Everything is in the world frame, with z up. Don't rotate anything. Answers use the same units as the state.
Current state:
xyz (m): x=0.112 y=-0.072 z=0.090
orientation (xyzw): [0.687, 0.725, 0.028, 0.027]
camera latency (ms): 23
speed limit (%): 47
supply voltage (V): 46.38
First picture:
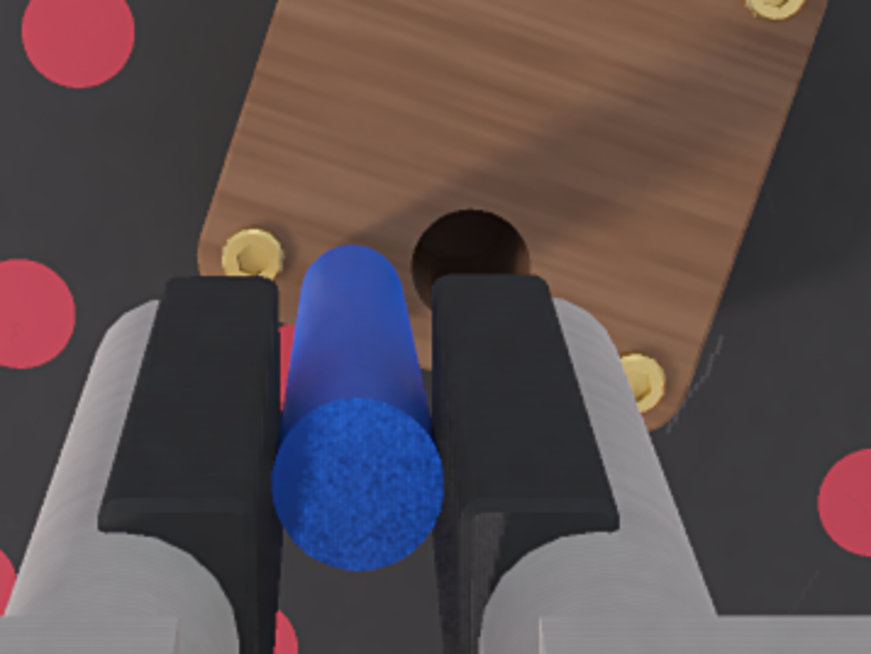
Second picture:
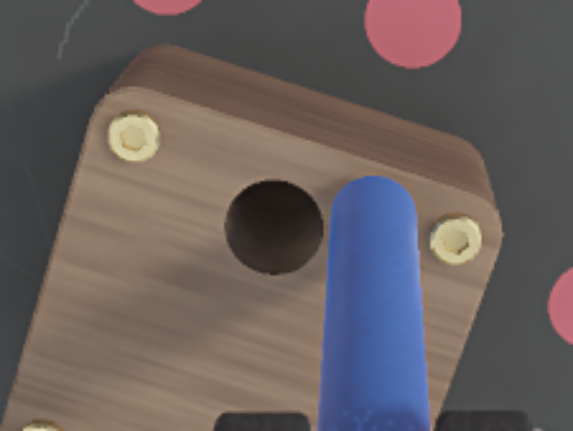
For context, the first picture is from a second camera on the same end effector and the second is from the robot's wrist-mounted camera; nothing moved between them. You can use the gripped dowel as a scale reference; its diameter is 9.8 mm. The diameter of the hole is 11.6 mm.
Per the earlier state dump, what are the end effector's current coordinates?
x=0.112 y=-0.072 z=0.090
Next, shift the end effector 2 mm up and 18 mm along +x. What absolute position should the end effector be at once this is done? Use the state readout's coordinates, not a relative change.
x=0.130 y=-0.072 z=0.092
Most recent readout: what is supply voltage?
46.38 V
